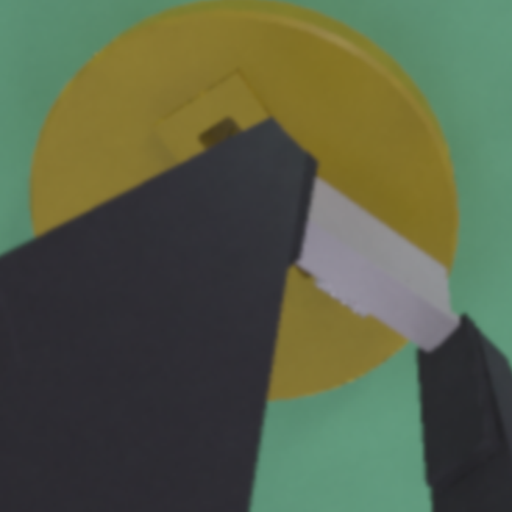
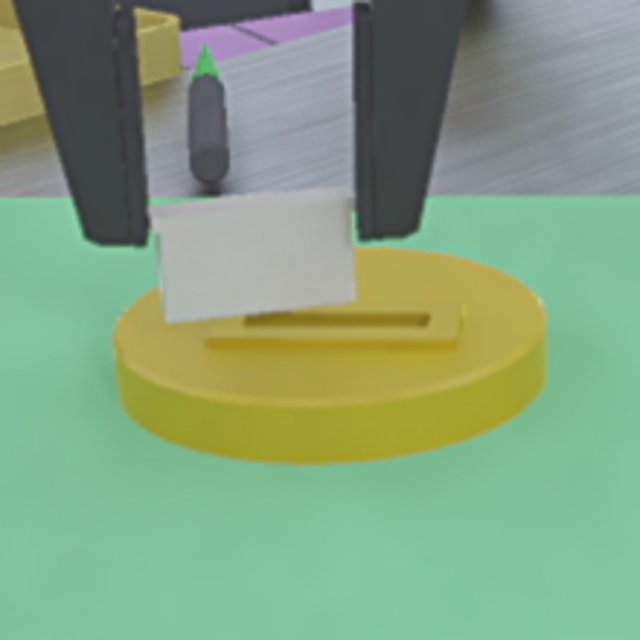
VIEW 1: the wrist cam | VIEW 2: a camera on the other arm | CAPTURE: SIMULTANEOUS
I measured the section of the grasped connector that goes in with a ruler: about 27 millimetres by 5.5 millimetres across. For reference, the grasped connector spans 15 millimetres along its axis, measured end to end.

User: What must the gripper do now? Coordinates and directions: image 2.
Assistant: Roll the grasped connector 20 deg clockwise, as seen from its rear end. Move the grasped connector 11.0 mm right and 8.9 mm away from the camera. Then push it straight in.

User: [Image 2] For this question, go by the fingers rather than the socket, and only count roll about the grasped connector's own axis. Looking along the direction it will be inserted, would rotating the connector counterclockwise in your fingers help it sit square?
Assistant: No

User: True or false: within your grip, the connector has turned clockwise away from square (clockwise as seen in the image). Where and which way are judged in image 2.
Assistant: False

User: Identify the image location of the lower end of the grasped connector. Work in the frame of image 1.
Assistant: [362, 230]

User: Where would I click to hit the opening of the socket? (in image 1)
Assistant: [269, 200]

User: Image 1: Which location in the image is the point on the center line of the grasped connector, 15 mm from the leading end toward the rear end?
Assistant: [359, 279]

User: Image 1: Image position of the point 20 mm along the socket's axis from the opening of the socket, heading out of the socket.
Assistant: [251, 261]

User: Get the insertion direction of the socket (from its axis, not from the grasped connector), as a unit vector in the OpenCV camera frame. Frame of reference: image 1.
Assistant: [0.03, -0.45, 0.89]

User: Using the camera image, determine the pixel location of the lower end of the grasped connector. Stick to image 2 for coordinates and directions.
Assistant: [259, 307]

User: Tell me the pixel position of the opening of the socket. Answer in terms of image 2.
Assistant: [336, 319]

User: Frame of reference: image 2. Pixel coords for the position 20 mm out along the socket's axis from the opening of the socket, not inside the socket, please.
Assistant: [329, 186]

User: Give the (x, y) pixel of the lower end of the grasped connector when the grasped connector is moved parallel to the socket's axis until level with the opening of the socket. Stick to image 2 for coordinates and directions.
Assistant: [261, 346]

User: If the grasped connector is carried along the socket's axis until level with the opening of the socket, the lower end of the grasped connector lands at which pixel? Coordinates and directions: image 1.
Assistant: [363, 214]

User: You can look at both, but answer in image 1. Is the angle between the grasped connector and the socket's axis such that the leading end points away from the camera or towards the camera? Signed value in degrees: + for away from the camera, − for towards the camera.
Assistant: 0
